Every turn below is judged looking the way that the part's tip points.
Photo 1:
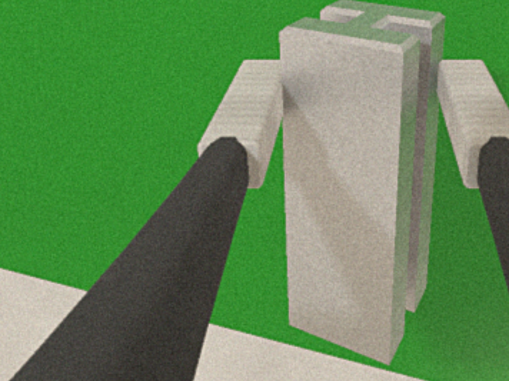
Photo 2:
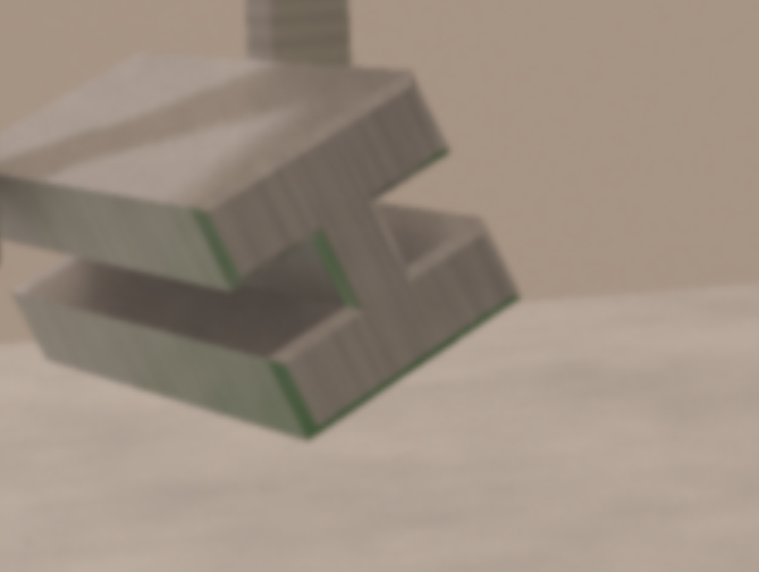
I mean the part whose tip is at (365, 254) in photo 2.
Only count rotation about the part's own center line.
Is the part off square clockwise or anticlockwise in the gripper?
clockwise

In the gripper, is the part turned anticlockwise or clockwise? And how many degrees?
24.6 degrees clockwise
